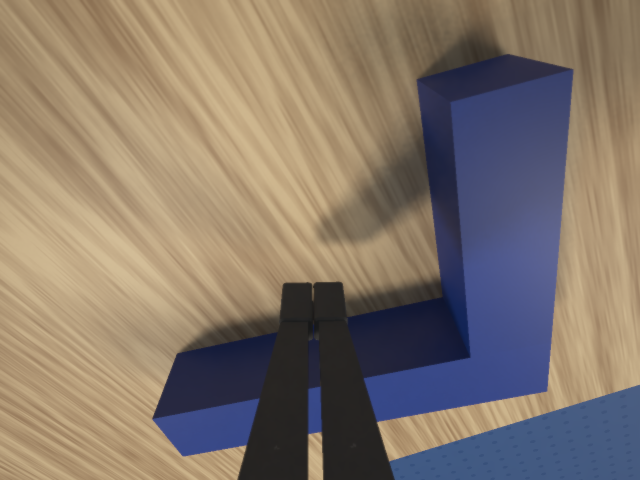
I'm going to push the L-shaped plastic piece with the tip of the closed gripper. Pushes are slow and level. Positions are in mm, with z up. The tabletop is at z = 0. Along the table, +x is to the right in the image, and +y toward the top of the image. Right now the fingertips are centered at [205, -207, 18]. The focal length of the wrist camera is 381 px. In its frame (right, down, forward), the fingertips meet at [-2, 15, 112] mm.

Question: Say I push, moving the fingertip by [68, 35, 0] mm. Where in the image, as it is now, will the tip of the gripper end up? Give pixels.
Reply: [585, 178]

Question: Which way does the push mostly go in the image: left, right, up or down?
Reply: right

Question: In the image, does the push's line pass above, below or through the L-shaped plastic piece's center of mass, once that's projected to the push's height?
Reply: Above it

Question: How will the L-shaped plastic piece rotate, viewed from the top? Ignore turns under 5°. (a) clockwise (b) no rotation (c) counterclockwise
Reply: a

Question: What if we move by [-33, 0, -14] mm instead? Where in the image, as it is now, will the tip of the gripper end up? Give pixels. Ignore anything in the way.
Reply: [211, 266]

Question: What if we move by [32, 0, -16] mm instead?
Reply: [409, 259]

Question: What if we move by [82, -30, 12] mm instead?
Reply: [576, 387]
